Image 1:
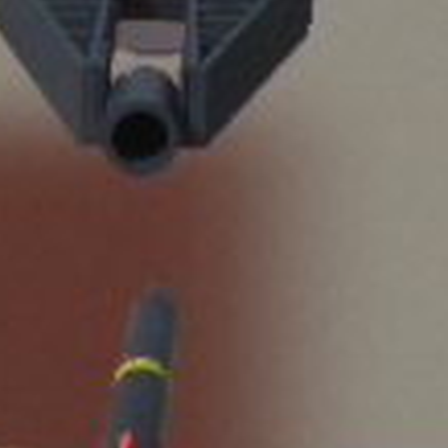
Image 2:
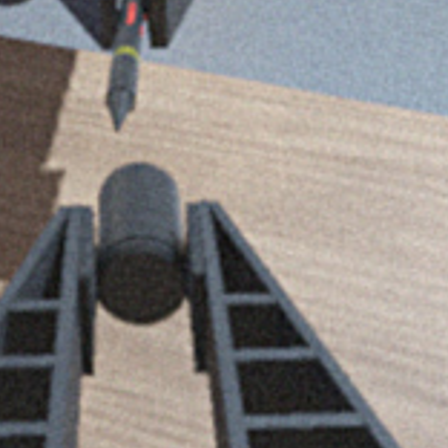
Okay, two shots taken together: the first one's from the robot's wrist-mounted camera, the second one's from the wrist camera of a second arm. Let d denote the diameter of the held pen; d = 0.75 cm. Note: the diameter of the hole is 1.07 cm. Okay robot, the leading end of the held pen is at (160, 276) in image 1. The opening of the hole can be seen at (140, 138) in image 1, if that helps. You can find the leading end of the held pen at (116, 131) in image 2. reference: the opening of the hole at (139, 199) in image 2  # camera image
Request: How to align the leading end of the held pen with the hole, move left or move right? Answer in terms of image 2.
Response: Right
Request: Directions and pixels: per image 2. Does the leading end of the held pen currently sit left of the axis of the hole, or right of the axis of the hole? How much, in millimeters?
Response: 4.3 mm left
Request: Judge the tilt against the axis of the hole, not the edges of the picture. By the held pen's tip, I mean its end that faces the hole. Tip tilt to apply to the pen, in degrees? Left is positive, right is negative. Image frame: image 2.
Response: -3°
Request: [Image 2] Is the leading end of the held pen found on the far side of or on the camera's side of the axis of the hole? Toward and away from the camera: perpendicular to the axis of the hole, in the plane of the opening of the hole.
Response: Far side
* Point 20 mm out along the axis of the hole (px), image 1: (137, 170)
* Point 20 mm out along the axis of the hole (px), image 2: (137, 151)
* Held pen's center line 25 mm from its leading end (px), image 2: (122, 88)
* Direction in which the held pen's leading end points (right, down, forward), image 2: [-0.05, 0.28, -0.96]
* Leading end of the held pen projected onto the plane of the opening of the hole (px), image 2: (115, 243)
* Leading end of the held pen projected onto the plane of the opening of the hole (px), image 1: (163, 183)
